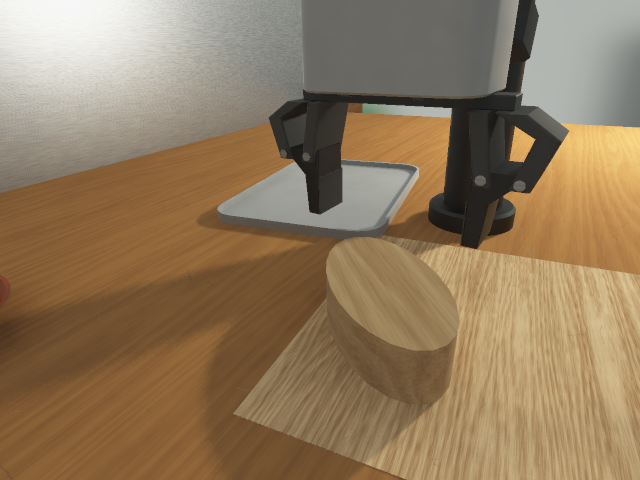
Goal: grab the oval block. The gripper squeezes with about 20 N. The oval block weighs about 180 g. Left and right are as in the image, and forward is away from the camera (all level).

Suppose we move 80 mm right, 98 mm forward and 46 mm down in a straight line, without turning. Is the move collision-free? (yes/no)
yes
